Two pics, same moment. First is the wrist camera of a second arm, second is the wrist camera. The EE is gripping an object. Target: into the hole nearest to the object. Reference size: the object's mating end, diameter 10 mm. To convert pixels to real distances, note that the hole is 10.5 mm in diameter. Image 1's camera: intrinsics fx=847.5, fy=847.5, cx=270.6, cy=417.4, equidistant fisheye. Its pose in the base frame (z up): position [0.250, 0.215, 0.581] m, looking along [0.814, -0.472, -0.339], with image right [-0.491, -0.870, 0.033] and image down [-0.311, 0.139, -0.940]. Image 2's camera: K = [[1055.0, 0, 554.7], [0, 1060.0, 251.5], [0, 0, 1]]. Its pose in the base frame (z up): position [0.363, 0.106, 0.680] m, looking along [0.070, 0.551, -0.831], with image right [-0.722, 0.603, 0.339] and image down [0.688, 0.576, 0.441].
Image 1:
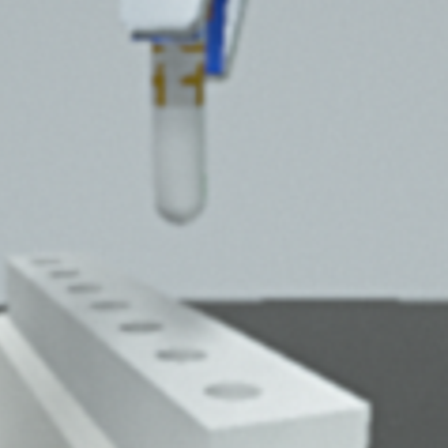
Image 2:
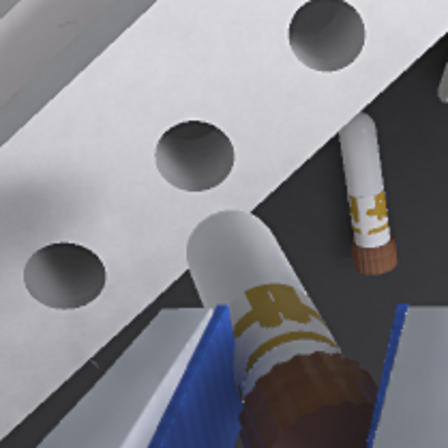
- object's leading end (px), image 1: (180, 224)
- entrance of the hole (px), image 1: (181, 355)
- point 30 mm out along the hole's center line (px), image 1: (182, 205)
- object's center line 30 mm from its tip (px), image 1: (178, 67)
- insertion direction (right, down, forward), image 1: [-0.03, 0.94, 0.34]
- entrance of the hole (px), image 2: (195, 156)
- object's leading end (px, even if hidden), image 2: (223, 235)
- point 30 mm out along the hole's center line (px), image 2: (209, 252)
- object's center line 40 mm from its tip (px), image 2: (313, 419)
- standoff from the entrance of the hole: 2.7 cm
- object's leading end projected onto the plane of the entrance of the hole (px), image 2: (208, 153)
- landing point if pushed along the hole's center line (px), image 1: (179, 357)
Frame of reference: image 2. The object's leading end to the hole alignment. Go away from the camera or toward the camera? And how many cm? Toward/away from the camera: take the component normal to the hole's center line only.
0.0 cm
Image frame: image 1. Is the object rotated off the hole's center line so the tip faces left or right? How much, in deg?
right, 1.8°
